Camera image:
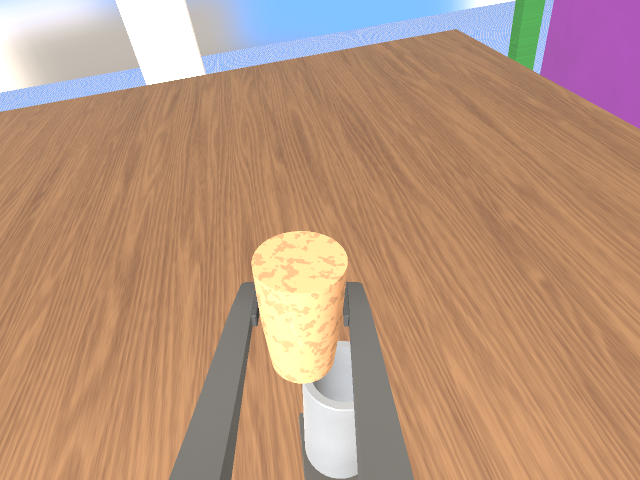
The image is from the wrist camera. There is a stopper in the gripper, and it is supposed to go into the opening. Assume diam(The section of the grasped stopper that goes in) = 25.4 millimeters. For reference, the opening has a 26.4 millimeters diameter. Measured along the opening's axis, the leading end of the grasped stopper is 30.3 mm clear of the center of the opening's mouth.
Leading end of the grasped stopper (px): (303, 356)
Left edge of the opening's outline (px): (310, 372)
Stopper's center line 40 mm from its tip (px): (300, 268)
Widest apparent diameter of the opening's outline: 64 px
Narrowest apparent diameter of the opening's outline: 54 px
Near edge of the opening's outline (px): (343, 401)
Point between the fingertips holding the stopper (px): (302, 286)
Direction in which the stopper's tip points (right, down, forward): [0.00, 0.79, 0.61]
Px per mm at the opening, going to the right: 2.4
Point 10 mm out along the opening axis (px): (343, 357)
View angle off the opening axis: 35°
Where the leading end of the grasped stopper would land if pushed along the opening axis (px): (304, 405)
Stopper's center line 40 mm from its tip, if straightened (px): (299, 268)

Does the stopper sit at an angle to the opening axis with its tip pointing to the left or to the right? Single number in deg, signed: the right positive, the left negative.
0

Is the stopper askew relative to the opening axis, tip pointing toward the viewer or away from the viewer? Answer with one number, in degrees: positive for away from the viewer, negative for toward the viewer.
0

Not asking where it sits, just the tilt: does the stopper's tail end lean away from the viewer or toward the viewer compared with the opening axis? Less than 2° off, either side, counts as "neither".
neither

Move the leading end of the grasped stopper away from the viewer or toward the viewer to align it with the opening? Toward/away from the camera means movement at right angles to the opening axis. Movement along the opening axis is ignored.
Away

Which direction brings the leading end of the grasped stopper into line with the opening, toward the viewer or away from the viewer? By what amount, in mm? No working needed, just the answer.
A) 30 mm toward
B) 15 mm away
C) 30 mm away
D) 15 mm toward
B
